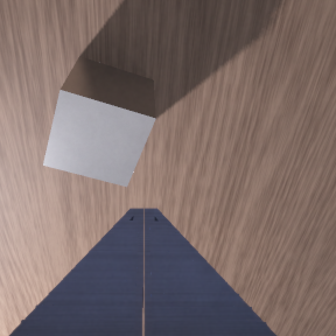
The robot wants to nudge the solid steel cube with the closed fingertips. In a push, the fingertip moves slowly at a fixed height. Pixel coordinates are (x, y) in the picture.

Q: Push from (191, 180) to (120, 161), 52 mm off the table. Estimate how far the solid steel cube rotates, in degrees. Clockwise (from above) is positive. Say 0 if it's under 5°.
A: 14
